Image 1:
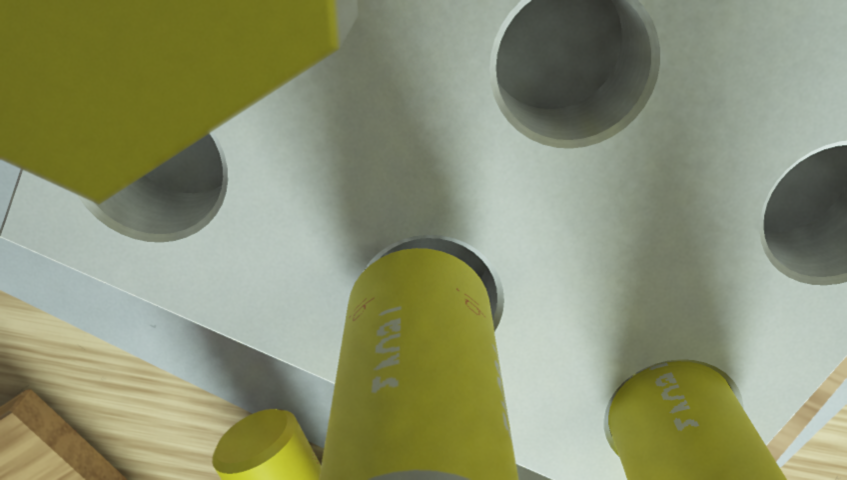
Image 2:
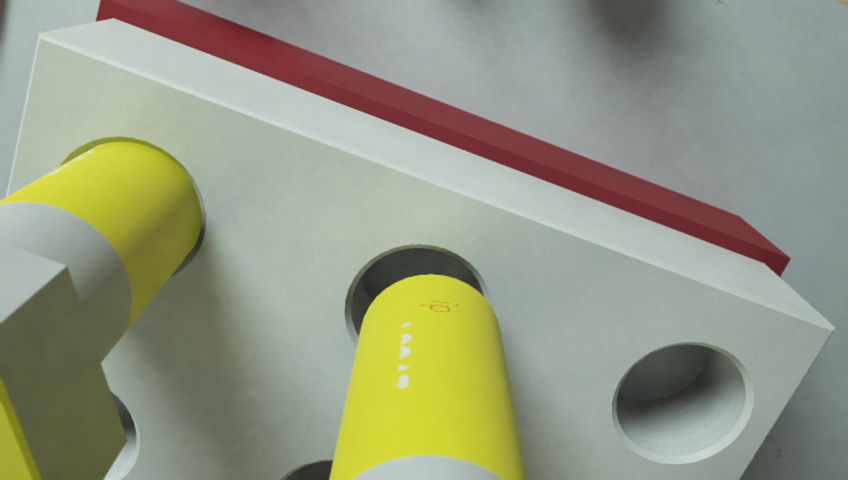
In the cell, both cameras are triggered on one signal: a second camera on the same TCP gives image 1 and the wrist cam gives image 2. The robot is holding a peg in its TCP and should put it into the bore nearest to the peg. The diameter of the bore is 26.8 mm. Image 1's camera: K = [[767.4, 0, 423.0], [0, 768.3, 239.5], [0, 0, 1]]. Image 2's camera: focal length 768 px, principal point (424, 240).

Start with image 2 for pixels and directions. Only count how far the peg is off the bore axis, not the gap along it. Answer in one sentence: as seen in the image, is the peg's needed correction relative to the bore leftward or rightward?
Its needed correction is leftward.
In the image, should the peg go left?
Yes
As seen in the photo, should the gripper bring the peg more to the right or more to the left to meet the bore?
It should bring it more to the left.
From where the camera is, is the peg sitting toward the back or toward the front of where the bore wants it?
back
